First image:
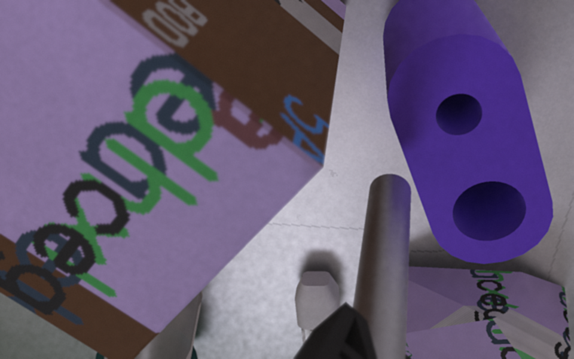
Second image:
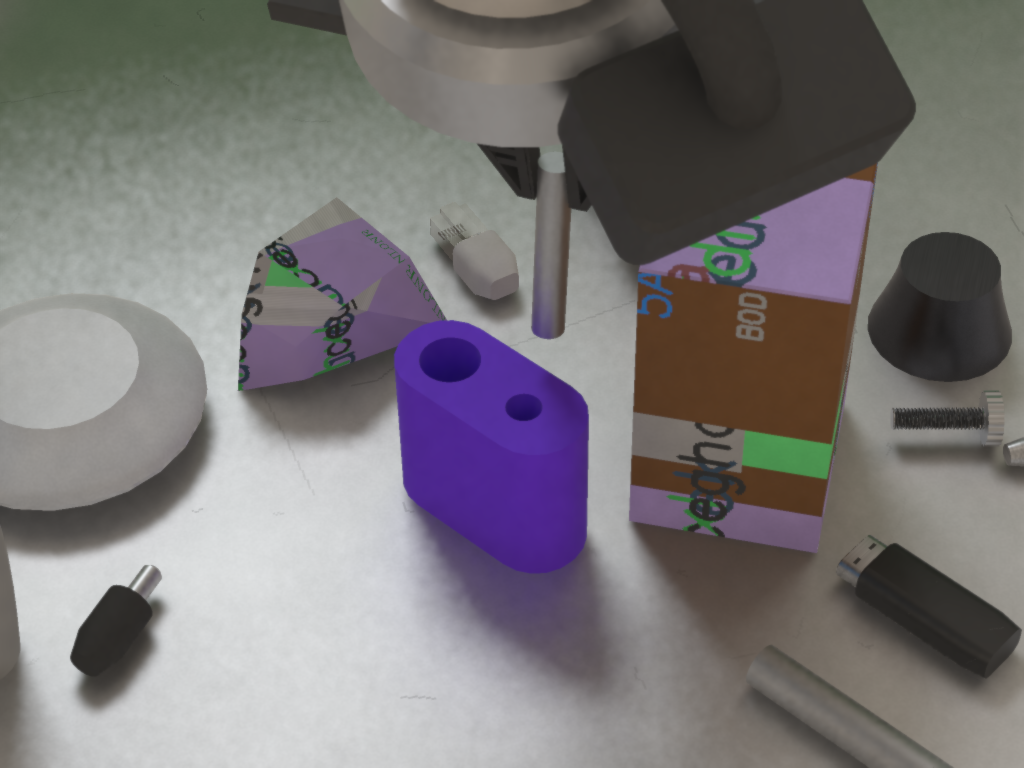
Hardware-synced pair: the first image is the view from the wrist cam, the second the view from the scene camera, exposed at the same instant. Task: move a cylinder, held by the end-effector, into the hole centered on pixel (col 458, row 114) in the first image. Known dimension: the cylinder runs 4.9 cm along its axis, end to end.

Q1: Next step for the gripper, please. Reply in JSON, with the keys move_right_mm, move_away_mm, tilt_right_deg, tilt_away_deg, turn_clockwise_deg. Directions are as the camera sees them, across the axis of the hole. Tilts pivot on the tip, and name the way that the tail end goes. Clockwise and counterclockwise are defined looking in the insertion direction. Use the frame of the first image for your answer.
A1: {"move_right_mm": 15.5, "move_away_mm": -9.0, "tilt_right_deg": 5, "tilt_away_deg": -2, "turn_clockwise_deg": 0}
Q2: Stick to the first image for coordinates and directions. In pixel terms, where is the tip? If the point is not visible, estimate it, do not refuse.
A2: x=390, y=191
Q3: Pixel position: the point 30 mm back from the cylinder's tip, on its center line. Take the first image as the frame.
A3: x=380, y=299
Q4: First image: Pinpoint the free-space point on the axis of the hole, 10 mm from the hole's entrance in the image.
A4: x=466, y=136
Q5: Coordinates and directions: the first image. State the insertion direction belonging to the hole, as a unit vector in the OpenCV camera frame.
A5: [0.12, -0.49, 0.86]
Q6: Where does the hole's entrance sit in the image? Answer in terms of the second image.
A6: x=523, y=407
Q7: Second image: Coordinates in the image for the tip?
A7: x=548, y=328
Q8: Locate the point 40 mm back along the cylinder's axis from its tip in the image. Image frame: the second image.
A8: x=554, y=194
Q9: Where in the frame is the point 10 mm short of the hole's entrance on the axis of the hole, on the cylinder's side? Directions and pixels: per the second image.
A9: x=523, y=378
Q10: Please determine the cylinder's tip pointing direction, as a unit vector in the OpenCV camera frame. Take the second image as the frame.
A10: [-0.03, 0.75, 0.67]
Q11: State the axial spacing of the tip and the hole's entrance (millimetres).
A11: 9.6 mm
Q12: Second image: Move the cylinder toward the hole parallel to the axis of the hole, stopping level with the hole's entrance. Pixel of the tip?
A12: x=548, y=355
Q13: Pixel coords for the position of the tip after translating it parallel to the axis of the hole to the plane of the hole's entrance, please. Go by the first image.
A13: x=388, y=168
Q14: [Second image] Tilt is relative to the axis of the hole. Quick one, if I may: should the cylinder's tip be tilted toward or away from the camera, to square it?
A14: Away
